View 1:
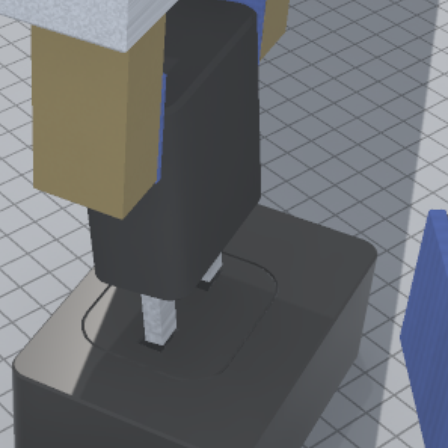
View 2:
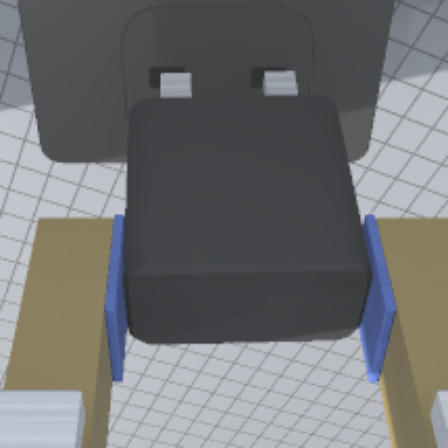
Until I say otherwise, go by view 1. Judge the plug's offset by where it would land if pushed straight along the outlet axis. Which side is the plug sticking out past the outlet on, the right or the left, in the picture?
right

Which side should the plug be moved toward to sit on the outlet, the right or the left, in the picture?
left

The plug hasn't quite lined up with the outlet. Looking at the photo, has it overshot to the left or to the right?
It has overshot to the right.

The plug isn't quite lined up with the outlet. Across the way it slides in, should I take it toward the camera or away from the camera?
away

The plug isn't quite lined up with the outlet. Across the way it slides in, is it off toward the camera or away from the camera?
toward

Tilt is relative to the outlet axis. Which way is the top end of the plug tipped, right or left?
It's tipped left.

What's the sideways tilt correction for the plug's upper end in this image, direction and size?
Right, 6.4°

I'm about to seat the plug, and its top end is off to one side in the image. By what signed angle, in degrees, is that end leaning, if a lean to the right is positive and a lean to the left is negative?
-6.4°
